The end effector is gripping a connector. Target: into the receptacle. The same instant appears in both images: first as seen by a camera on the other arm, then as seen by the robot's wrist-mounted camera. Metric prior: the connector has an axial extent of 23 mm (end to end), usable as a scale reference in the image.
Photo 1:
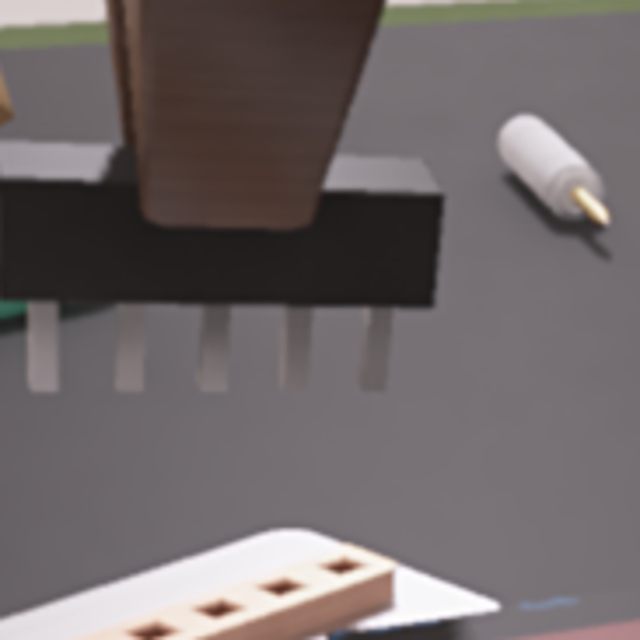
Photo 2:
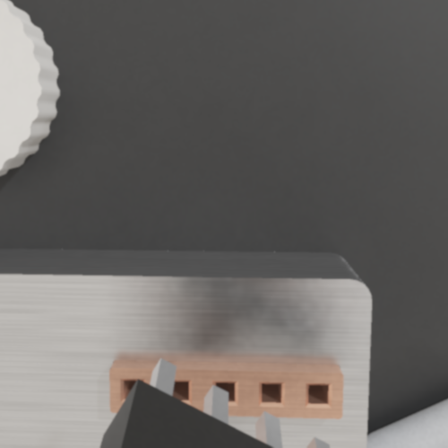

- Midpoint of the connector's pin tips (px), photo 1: (212, 386)
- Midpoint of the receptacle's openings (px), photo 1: (219, 608)
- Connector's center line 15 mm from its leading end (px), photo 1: (218, 248)
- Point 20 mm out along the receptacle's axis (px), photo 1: (203, 420)
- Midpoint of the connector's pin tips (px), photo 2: (267, 421)
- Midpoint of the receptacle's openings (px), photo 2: (225, 393)
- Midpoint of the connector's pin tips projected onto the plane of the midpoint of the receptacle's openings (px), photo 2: (259, 360)
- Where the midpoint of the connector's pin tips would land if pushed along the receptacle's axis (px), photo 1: (227, 577)
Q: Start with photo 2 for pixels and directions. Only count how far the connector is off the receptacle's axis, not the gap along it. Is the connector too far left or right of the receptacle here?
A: right
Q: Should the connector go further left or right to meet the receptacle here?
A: left
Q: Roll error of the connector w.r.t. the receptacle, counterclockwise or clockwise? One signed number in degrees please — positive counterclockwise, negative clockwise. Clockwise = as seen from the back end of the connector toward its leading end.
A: -29
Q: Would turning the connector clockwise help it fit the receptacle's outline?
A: No.
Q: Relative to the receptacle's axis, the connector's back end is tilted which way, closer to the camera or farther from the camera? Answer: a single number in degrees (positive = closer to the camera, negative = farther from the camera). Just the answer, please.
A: -11
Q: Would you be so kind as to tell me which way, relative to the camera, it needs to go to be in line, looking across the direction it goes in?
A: Away from the camera
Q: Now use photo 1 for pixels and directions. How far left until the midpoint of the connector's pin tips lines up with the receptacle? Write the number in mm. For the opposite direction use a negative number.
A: +1.0
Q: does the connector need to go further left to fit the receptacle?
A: yes
